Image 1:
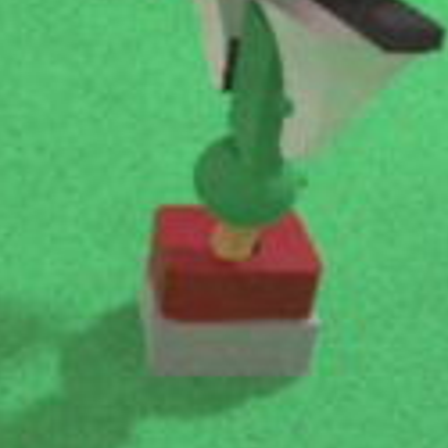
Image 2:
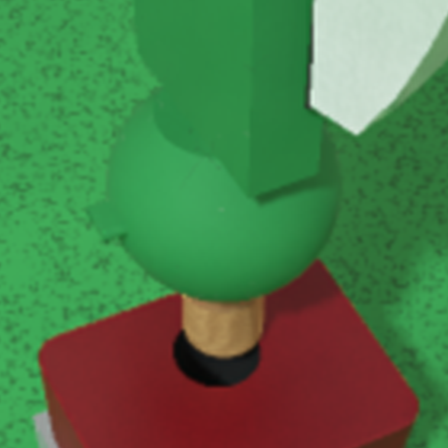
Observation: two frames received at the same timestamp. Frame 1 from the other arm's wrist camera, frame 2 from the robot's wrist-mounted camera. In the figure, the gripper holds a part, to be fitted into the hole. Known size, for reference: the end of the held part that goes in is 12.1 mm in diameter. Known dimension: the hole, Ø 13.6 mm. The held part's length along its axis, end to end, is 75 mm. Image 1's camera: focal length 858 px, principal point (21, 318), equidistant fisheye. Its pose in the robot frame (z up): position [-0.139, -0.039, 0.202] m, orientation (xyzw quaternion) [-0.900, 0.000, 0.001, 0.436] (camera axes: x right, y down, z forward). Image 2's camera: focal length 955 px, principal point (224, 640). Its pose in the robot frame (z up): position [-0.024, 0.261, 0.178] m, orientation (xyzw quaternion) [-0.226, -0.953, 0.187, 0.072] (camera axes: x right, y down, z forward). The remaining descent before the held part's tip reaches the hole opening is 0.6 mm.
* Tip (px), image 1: (231, 248)
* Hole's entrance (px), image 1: (238, 244)
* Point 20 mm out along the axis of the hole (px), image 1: (247, 187)
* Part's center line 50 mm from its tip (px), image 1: (261, 102)
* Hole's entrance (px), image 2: (216, 351)
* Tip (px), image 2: (223, 328)
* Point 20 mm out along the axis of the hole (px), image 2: (223, 251)
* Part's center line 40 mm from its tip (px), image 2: (223, 76)
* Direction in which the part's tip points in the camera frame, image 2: [0.00, 0.44, 0.90]
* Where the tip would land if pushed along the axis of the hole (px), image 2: (223, 330)
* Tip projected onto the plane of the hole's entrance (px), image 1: (231, 250)
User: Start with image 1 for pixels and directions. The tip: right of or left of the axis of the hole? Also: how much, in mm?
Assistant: Left, 1.7 mm
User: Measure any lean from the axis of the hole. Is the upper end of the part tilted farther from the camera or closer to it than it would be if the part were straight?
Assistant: closer
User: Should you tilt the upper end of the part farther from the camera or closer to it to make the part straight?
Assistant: farther
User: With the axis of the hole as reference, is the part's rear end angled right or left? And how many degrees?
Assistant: Right, 2°
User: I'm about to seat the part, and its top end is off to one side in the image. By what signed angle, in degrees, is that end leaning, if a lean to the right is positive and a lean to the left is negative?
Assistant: 2°
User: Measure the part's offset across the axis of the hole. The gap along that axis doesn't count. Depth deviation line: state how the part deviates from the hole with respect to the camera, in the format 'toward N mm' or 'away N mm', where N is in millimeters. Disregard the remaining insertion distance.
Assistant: toward 3.8 mm
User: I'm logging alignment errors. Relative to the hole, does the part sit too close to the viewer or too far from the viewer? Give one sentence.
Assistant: It sits too close to the viewer.
